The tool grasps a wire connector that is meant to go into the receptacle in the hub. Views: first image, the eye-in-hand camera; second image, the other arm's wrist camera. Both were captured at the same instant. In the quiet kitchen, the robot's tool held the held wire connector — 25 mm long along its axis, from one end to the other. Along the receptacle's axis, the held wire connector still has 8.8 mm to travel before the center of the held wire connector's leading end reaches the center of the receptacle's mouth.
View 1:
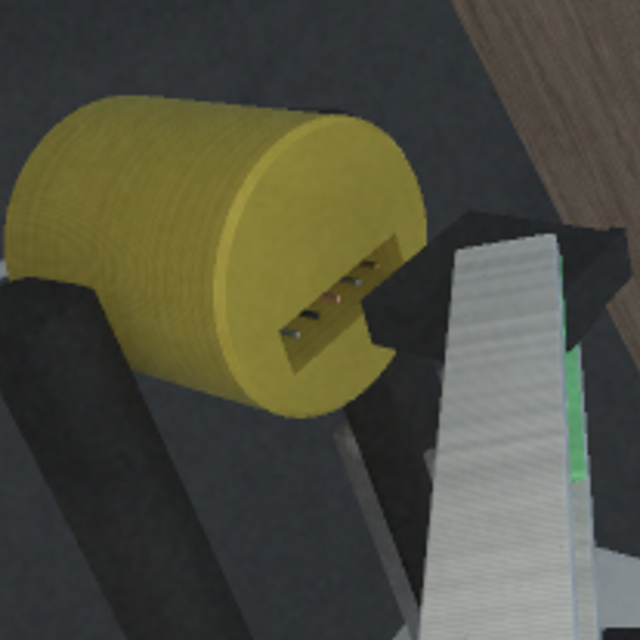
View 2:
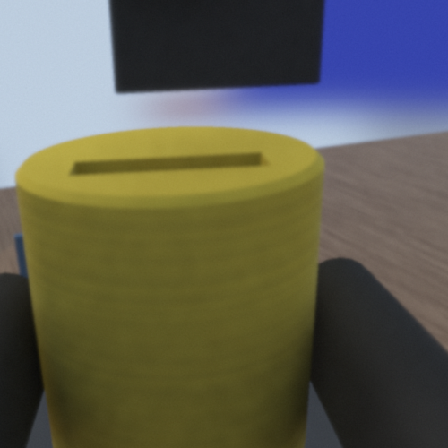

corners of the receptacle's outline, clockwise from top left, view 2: (74, 161), (261, 152), (271, 165), (68, 175)

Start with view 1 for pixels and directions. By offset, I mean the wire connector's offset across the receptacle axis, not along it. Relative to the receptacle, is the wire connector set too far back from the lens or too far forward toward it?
Too far back from the lens, 3.2 mm.

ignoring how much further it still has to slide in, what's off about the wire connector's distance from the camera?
it's too far
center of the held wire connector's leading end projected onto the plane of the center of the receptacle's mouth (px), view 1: (370, 264)
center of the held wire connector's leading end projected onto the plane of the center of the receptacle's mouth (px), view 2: (214, 157)
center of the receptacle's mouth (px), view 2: (168, 163)
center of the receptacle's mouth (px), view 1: (346, 301)
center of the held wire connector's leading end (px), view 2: (214, 86)
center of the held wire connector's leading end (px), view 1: (420, 273)

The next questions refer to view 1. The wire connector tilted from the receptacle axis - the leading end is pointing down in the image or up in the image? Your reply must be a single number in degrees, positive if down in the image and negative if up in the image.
0.0

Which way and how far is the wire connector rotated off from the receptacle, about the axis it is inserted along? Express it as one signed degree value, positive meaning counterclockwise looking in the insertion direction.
-1.7°

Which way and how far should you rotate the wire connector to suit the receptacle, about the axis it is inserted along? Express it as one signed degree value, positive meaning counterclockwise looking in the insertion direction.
+1.7°
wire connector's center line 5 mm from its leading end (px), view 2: (214, 42)
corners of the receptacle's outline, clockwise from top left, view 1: (278, 331), (395, 232), (407, 274), (294, 376)

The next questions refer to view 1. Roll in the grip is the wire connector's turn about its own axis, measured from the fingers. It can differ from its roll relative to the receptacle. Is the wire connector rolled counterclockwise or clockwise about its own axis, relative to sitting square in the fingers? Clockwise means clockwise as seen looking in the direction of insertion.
clockwise
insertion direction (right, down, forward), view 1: [-0.83, -0.08, 0.56]
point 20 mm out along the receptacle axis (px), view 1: (465, 326)
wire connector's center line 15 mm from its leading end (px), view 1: (512, 291)
